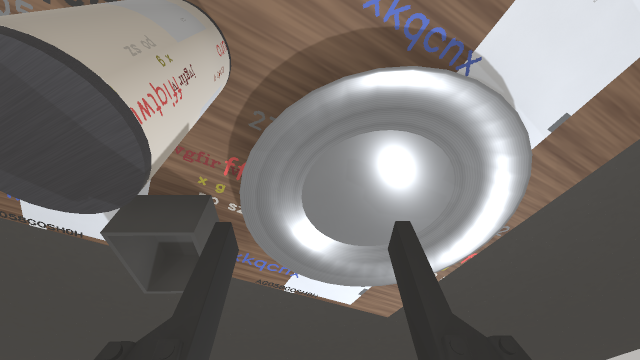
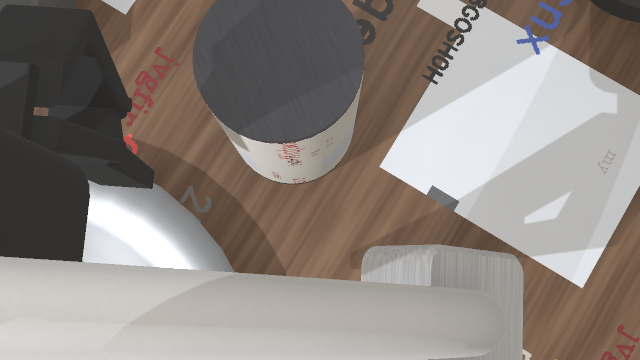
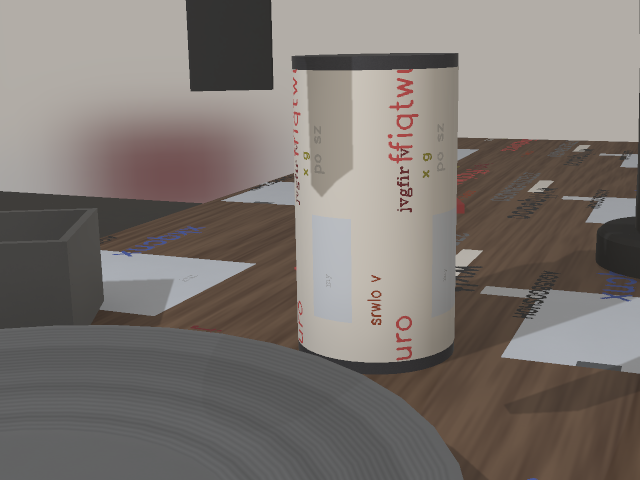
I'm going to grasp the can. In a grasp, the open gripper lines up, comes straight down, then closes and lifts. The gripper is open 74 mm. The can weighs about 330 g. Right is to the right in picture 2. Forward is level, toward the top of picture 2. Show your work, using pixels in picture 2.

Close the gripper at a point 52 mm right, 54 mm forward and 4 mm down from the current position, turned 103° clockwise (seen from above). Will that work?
Open fingertips: [168, 117] and [348, 172]
Their height above the table: 112 mm
Way in: clear.
The fingers overlap it by 10 mm from their tips.
They meet a corner or a slope.
That's too steep for friction to hold.
Answer: No
